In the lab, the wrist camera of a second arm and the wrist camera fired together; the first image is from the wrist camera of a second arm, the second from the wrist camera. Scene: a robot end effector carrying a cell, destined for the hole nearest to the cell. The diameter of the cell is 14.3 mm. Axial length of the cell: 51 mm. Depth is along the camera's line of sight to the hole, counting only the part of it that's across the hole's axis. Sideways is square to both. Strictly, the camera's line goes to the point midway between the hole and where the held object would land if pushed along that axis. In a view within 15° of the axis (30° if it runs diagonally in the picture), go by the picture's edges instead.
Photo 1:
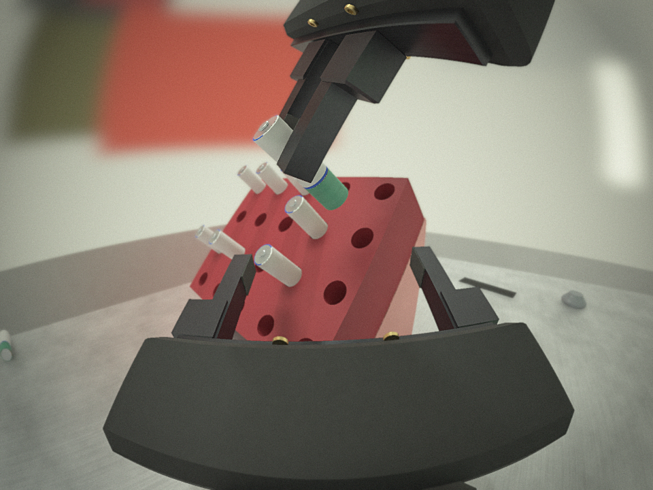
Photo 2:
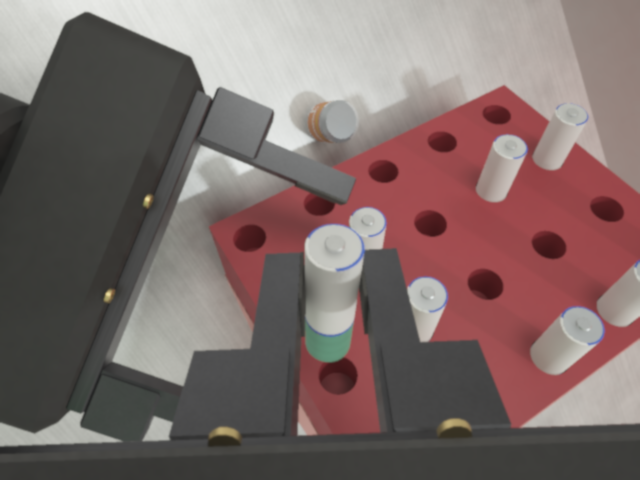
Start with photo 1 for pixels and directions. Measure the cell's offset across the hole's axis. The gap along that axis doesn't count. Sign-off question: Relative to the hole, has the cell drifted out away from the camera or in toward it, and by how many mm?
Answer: In toward the camera, 4 mm
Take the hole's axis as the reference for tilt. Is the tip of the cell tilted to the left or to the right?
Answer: The tip is tilted to the right.
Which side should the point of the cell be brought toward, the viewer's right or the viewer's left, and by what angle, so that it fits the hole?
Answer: The viewer's left, 5°
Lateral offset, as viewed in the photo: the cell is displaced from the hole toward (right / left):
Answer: Right
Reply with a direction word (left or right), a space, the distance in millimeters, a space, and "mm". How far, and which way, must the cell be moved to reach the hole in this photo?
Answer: left 2 mm
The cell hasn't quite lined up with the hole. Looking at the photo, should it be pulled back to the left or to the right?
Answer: It should be pulled back to the left.
